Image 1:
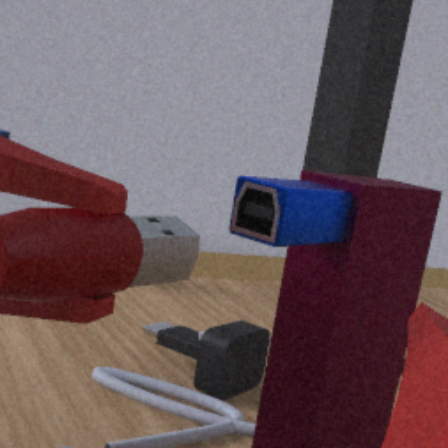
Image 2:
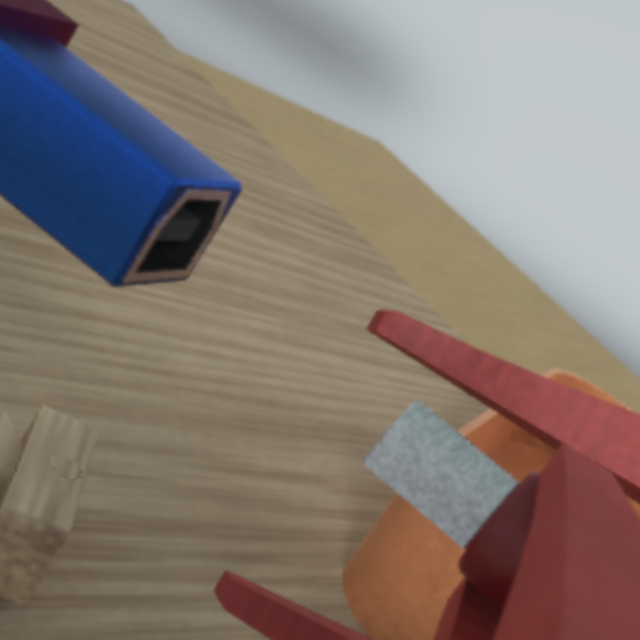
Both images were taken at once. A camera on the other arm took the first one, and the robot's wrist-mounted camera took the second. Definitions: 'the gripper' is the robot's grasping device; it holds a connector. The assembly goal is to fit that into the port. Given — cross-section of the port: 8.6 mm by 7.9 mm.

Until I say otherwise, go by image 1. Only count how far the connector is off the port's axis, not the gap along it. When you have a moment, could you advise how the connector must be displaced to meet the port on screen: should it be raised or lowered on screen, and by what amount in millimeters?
Raised, 6 mm
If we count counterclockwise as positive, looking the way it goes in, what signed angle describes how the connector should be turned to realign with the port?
18°
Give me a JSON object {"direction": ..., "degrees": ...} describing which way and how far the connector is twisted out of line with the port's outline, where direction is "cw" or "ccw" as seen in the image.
{"direction": "cw", "degrees": 18}
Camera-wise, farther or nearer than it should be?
Nearer
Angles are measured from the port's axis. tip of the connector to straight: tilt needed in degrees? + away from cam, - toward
+2°
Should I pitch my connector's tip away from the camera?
Yes.
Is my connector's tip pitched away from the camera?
No.
